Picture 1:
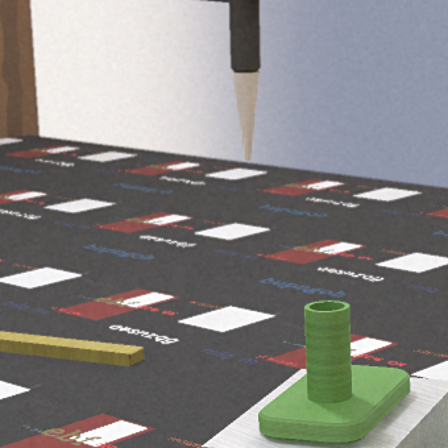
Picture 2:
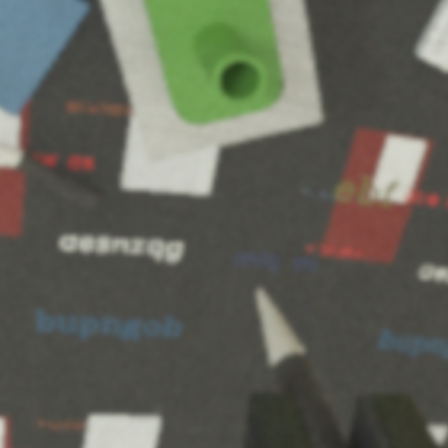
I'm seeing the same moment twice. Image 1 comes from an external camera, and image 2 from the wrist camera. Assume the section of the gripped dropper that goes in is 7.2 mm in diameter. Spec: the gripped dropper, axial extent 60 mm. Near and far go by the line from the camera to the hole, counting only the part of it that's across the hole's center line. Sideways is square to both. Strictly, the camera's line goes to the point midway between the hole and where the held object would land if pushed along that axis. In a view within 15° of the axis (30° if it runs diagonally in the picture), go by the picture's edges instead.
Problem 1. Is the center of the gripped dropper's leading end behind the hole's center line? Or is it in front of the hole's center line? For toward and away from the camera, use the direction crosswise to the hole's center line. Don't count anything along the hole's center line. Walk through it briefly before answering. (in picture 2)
Picture 2: tip at [260, 292], hole at [239, 80]
Picture 1: tip at [247, 160], hole at [327, 306]
Let g be the gap along the axis, d the offset away from picture 2's camera, and s the offset to the right in picture 2
s ≈ -16.6 mm
In picture 2 it looks 39.6 mm out along the axis: 0.41 g + 0.91 d + 0.09 s = 39.6
In picture 1 it looks 39.5 mm out along the axis: 0.97 g - 0.25 d - 0.04 s = 39.5
Solving: g = 46.3 mm, d = 24.3 mm
Answer: behind
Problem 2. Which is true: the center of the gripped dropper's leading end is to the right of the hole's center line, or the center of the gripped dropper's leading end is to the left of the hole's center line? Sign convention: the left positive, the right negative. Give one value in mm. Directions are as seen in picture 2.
16.6
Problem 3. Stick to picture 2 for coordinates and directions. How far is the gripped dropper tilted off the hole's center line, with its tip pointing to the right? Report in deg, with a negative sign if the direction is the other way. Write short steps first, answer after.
Tip at [260, 292]
20 mm back along its center line: [285, 352]
If it were straight, that would be at [283, 353]
The difference has a component of 2.0 px to the right
At about 5.21 px/mm, that's 2.0 / 5.21 = 0.4 mm
Its rear end leans asin(0.4 / 20) = 1° that way, so its tip points to the left
Answer: -1
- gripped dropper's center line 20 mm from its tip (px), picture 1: [246, 85]
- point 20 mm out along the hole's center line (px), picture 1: [324, 238]
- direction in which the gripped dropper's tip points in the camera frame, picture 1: [0.00, 0.98, 0.22]
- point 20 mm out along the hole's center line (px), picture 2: [260, 113]
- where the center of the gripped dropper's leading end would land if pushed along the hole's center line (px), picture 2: [218, 187]
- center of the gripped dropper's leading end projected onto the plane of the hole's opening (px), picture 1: [254, 328]
